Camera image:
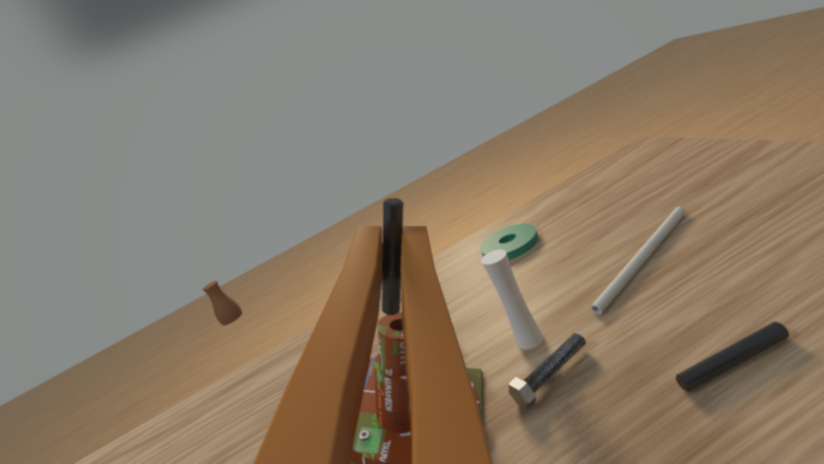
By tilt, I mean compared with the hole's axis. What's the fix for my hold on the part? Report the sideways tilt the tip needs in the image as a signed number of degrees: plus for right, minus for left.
2°
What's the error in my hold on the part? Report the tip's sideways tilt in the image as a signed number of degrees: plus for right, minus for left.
-2°
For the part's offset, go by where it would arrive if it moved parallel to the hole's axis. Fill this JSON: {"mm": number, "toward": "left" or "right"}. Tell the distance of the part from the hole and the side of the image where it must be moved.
{"mm": 4, "toward": "right"}
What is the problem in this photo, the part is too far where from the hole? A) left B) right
A
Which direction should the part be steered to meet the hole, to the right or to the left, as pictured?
It should be steered to the right.
